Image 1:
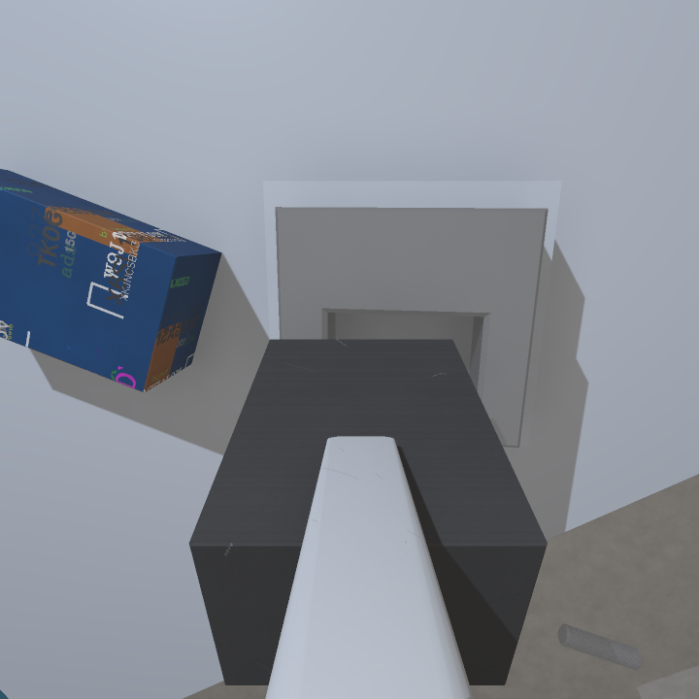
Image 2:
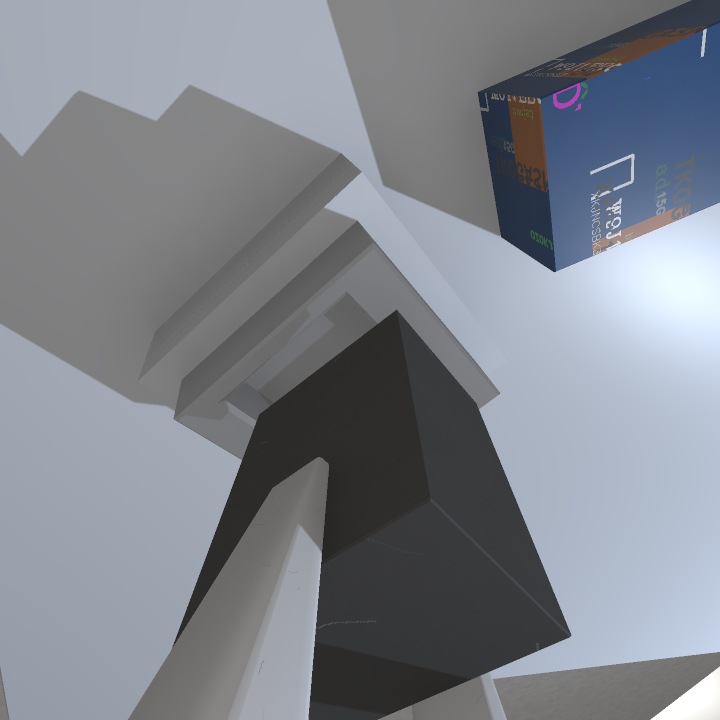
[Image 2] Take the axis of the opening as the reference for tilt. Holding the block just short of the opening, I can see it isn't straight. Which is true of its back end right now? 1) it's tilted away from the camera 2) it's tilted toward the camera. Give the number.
2
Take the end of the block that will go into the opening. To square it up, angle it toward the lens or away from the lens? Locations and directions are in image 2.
Toward the lens
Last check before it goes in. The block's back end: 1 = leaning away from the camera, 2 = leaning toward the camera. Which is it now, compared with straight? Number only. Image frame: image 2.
2
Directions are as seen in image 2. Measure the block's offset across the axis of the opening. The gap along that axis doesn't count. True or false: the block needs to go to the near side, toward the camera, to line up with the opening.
False
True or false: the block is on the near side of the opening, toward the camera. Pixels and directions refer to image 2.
True
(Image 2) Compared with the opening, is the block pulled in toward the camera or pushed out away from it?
Pulled in
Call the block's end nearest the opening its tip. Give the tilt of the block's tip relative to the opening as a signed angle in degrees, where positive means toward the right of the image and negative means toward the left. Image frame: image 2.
+11°
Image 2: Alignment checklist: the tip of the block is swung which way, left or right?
right
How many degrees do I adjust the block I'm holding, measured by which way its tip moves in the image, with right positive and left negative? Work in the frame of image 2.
-11°
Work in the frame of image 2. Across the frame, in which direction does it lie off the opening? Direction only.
right
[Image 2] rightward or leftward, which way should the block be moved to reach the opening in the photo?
leftward
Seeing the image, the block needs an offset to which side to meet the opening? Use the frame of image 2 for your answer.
The left
